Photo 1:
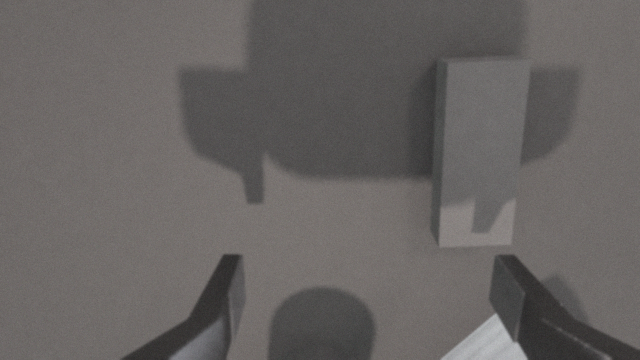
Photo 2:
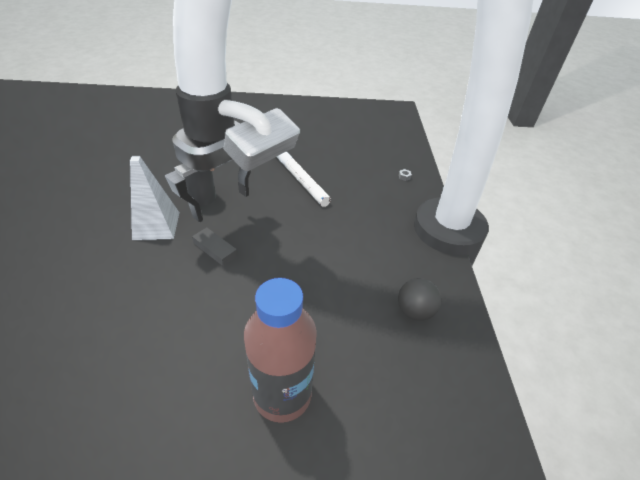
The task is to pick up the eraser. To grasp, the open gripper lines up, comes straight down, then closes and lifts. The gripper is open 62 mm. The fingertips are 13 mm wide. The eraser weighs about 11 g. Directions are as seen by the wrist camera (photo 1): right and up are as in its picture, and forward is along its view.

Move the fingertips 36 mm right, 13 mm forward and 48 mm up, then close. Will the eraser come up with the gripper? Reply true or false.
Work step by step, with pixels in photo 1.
Open fingertips: [382, 95] and [605, 95]
Their height above the table: 5 mm
Way in: clear.
The fingers overlap it by 7 mm from their tips.
Width at the pads: 21 mm
Once gripped, the pads press on it head-on.
Weight: about 11 g
Center of mass: [475, 154], 17 mm horizontally from the middle of where it's gripped
The pads can hold that.
Answer: true
